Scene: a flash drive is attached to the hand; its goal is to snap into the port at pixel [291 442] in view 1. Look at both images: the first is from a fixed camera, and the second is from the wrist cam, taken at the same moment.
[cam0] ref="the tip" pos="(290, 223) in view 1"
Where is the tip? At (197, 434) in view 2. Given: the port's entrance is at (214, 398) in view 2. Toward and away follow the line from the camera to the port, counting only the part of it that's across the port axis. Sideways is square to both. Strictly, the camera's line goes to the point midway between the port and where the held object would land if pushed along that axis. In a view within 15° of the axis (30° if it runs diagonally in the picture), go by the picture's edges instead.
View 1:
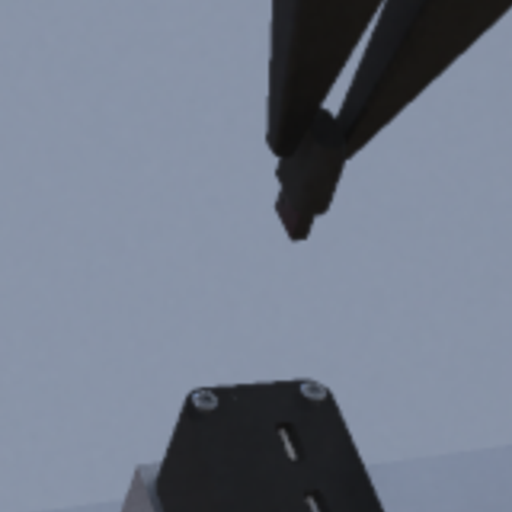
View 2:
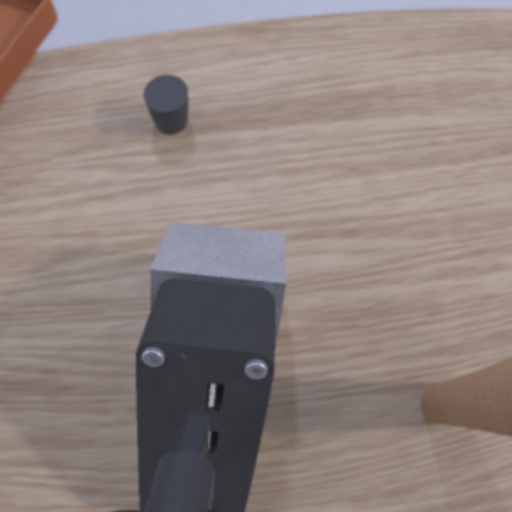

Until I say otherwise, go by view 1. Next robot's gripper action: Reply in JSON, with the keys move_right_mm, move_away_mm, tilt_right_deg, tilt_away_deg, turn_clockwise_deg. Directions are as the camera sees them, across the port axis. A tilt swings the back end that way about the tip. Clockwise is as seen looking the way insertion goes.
{"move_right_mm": 20.4, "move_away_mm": -27.1, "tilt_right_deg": 1, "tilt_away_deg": 1, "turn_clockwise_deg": 2}
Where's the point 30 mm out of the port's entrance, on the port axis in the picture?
(324, 366)
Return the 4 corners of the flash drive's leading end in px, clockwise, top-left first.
(273, 207), (290, 205), (307, 240), (290, 242)
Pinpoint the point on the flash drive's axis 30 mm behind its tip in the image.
(319, 138)
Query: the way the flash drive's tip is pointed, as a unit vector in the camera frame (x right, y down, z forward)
[-0.08, 0.67, 0.74]
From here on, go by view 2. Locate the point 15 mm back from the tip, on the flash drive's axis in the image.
(184, 492)
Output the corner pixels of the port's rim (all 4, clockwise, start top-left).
(207, 382), (224, 384), (221, 412), (205, 410)
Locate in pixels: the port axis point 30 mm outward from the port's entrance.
(202, 475)
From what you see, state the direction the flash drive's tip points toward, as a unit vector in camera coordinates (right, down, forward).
[0.20, -0.41, 0.89]
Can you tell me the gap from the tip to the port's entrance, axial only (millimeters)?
45 mm
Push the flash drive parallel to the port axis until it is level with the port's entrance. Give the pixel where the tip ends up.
(219, 308)
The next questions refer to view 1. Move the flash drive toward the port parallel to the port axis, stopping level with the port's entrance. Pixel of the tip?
(245, 341)
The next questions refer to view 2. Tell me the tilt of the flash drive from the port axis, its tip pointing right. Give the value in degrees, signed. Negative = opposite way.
2
